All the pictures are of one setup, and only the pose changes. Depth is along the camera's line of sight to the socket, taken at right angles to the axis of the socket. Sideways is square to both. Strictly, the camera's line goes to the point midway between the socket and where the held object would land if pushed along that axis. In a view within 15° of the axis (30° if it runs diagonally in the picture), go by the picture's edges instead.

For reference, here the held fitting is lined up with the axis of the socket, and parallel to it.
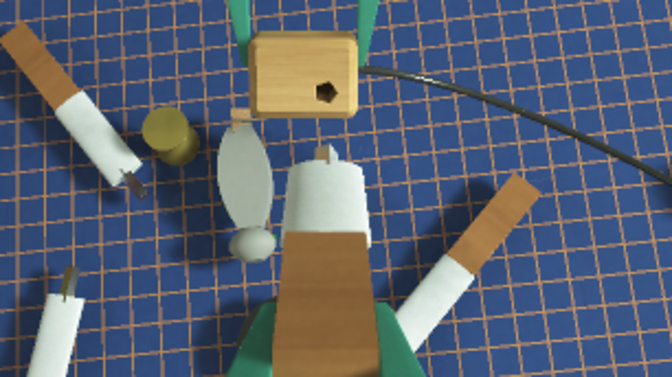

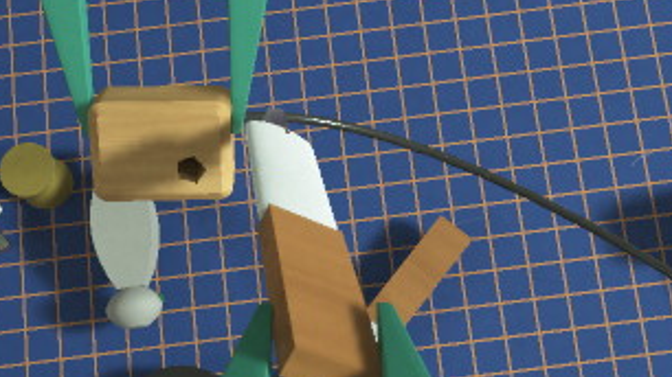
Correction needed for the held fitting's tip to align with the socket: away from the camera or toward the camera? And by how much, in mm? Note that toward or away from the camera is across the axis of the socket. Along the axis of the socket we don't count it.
14.3 mm away
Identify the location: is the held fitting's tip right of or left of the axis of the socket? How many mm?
17.5 mm right
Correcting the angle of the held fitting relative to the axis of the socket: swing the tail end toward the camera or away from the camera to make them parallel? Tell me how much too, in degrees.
3° toward
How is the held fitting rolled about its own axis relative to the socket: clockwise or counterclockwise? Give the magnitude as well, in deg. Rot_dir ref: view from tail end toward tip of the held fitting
26° clockwise
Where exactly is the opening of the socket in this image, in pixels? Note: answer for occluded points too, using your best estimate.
(190, 170)

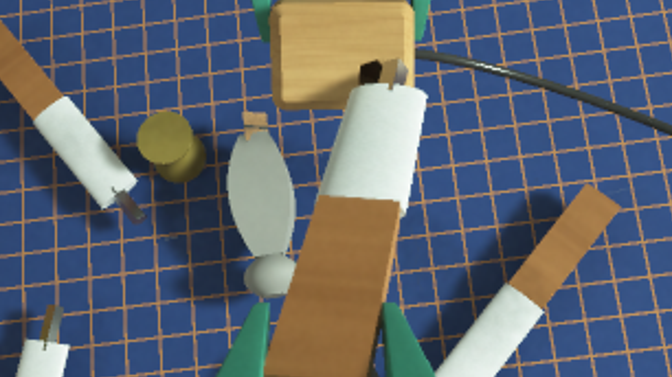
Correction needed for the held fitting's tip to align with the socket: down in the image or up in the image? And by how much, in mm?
1.5 mm down
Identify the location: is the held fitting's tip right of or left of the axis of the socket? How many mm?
5.0 mm right
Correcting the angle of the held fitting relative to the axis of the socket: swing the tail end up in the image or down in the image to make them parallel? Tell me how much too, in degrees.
16° up
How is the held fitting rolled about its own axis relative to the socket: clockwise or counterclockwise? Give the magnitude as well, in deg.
1° clockwise
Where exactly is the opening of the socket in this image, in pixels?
(372, 74)

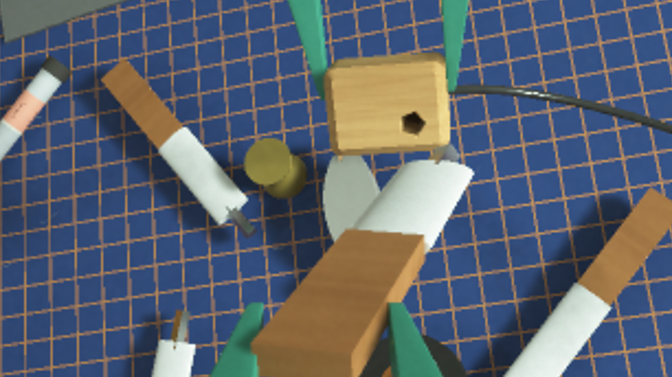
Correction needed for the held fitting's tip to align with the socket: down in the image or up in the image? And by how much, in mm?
2.0 mm down
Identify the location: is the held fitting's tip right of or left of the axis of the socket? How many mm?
9.7 mm right
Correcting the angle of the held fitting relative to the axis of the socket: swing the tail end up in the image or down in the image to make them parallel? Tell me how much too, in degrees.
0°
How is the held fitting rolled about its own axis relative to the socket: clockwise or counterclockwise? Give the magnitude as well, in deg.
4° clockwise
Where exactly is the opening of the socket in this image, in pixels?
(412, 124)

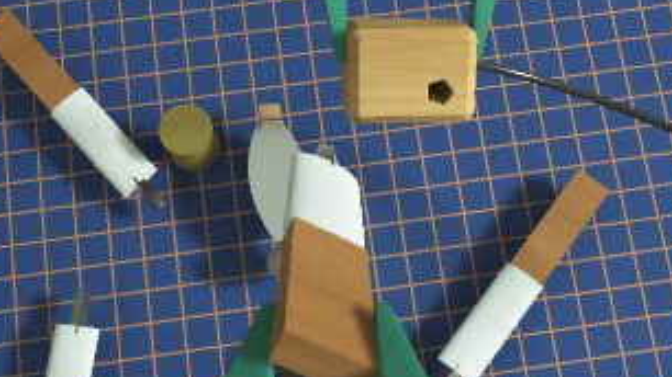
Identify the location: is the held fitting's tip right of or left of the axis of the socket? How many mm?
30.6 mm left
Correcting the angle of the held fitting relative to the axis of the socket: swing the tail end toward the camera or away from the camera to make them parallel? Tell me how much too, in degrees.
4° away
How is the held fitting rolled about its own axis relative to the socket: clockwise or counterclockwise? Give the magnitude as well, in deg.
26° clockwise
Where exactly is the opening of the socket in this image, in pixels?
(439, 92)
